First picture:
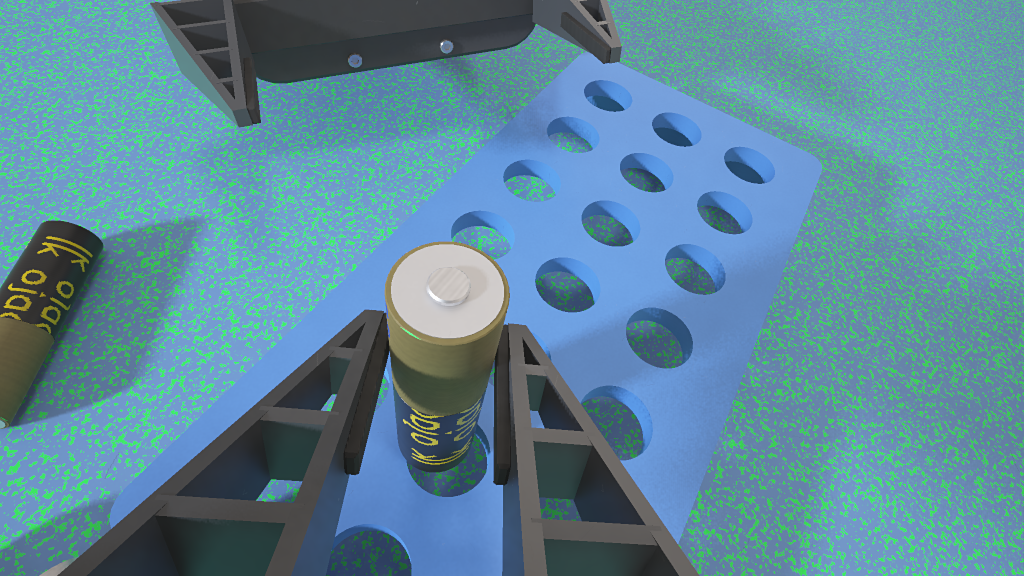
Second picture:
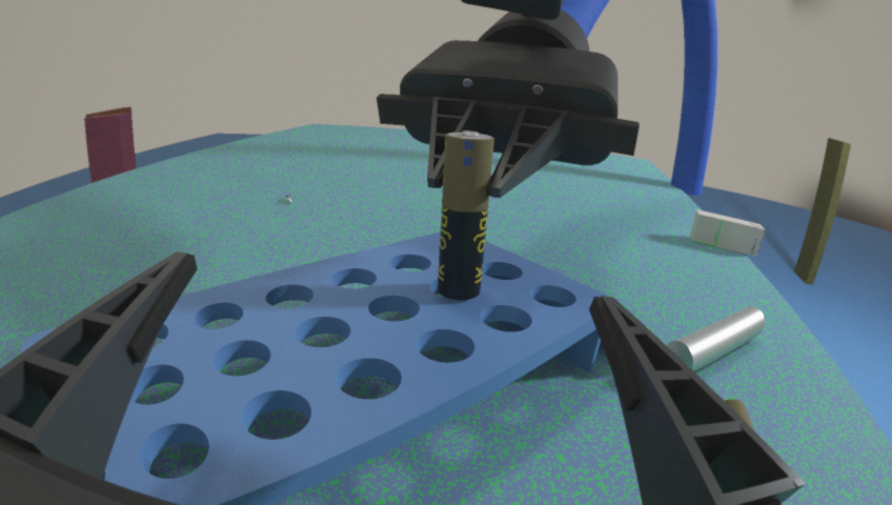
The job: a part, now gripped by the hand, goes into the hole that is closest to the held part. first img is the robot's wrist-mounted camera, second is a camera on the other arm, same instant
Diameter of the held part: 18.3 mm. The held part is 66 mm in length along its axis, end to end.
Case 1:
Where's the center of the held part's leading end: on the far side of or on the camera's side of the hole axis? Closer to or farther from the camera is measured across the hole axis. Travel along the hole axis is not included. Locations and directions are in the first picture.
Far side

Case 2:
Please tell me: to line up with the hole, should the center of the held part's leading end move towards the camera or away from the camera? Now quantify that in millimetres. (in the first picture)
Towards, 3.9 mm

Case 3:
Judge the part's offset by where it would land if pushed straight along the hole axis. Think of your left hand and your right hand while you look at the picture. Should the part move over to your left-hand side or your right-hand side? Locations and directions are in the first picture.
It should move over to the right-hand side.

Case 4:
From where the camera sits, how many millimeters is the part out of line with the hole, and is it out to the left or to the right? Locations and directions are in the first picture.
3.6 mm, to the left
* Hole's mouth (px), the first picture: (448, 453)
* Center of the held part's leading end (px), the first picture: (435, 435)
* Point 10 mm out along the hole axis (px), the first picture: (450, 440)
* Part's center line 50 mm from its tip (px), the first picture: (444, 337)
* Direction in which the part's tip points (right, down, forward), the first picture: [-0.15, 0.55, 0.82]
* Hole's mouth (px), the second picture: (453, 287)
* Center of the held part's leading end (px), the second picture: (458, 290)
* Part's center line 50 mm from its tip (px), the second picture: (467, 174)
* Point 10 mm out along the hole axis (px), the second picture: (454, 266)
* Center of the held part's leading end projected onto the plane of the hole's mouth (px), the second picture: (458, 292)
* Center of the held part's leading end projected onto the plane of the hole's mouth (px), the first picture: (435, 436)
